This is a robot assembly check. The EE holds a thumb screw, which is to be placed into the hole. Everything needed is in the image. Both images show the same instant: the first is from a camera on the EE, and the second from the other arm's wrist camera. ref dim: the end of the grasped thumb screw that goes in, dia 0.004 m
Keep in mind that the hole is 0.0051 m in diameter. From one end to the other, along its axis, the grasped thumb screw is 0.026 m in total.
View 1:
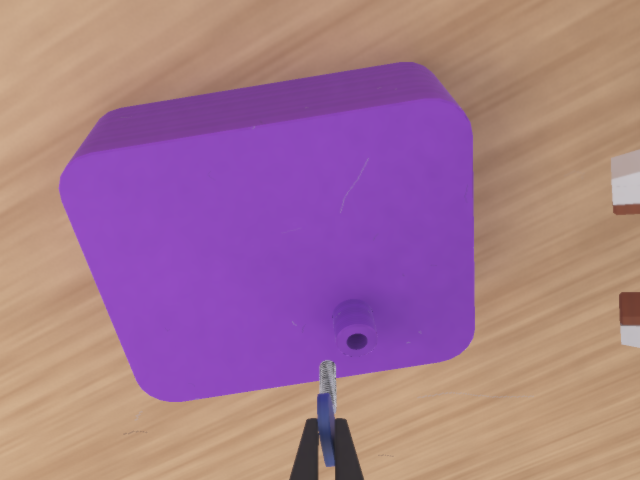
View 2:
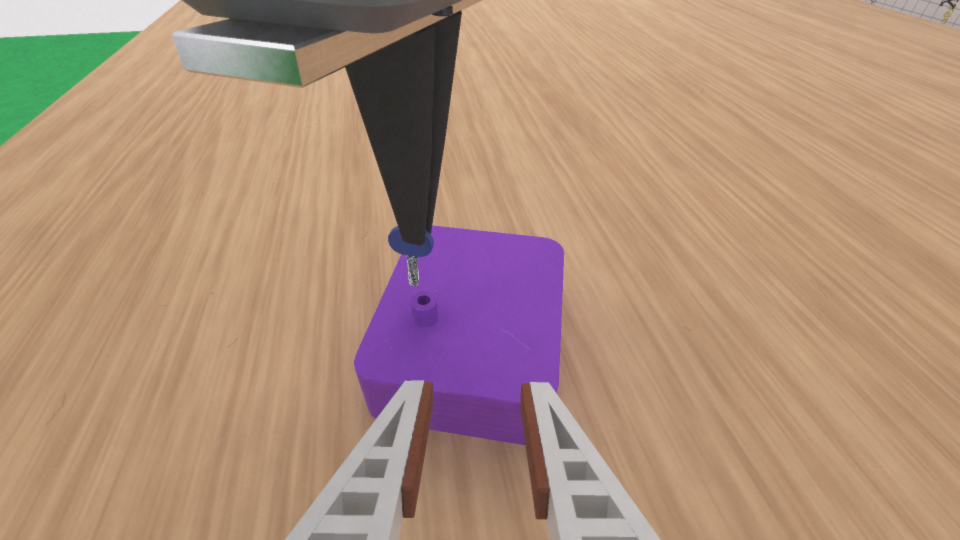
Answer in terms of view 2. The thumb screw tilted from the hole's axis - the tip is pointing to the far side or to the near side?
Near side
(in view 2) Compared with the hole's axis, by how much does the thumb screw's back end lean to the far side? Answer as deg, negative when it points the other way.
4
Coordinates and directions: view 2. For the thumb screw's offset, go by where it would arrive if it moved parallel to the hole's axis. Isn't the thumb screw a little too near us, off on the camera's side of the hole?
No
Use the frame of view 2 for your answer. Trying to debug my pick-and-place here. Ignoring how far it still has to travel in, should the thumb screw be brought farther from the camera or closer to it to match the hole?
Closer
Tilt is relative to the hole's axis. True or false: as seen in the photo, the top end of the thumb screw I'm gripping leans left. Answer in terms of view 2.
False
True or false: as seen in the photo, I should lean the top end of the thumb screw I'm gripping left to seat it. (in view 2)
True
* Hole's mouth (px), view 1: x=357, y=341
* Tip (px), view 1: x=327, y=365
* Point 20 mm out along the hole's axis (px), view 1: x=368, y=404
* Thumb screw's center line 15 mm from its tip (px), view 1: x=328, y=412
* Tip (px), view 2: x=414, y=283
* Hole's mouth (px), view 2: x=423, y=300
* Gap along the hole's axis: 0.3 mm
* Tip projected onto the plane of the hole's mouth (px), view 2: x=414, y=283
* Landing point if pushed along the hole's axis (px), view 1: x=327, y=364
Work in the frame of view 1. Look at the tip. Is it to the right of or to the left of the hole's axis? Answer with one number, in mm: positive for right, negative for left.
-7.8
